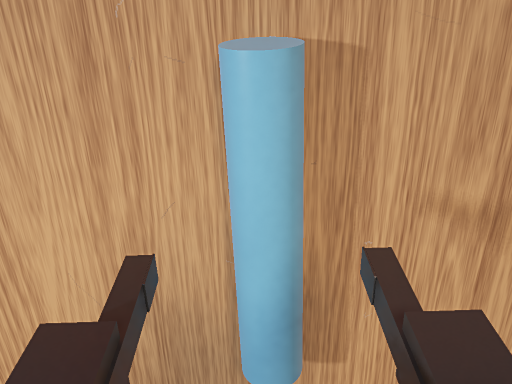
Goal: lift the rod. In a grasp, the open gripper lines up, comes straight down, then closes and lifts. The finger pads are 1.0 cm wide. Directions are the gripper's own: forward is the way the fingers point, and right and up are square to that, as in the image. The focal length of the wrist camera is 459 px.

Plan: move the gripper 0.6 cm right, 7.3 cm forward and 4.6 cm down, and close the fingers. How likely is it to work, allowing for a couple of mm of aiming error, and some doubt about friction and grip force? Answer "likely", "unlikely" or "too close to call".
unlikely

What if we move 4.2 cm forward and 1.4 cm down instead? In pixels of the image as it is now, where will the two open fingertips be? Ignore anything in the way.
[179, 234] and [336, 229]

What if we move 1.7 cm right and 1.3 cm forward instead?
[211, 242] and [400, 236]
